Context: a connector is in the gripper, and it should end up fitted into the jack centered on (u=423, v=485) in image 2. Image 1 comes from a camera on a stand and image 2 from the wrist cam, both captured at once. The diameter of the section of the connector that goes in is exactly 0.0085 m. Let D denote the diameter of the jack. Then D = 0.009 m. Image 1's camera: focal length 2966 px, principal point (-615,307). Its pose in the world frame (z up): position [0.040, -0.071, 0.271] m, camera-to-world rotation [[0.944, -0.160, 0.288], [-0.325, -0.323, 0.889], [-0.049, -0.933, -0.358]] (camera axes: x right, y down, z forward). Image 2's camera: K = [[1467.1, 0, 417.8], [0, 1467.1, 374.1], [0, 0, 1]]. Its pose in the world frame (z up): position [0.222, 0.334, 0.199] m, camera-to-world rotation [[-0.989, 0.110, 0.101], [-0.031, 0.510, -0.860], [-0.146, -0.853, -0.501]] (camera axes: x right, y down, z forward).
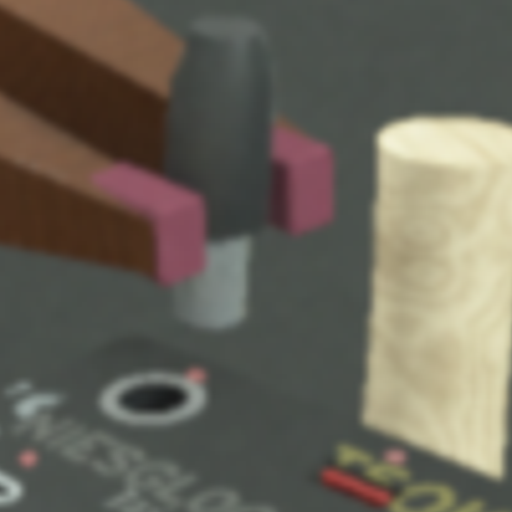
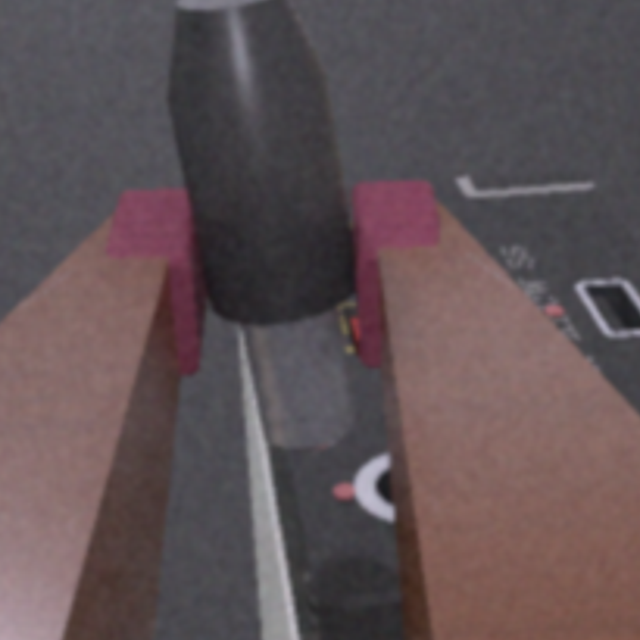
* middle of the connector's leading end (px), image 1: (207,322)
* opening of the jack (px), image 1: (152,398)
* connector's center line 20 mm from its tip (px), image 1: (217,174)
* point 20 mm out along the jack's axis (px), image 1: (143,255)
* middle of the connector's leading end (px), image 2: (311,435)
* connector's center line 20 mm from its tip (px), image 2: (272,225)
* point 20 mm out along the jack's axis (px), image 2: (421,288)
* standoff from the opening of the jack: 6.7 mm
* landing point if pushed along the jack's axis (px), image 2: (314,498)
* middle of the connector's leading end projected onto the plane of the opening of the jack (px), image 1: (210,369)
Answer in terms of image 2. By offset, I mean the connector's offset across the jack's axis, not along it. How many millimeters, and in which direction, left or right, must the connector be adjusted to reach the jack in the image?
9.9 mm, right
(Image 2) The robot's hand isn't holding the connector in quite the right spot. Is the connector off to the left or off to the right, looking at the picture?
It's off to the left.
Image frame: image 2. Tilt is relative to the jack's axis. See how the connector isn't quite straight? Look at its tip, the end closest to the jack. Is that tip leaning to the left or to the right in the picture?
Right
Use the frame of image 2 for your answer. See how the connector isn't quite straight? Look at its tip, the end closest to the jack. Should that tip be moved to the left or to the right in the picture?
Left
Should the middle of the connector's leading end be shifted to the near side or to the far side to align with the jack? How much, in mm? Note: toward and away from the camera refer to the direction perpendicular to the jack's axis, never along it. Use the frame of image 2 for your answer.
far side, 1.5 mm
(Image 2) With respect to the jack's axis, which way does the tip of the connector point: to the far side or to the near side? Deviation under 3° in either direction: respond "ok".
ok
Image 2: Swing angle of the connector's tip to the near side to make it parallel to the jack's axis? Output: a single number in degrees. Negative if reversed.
-2
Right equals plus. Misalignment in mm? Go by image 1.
7.2 mm
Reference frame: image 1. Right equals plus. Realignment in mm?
-7.2 mm
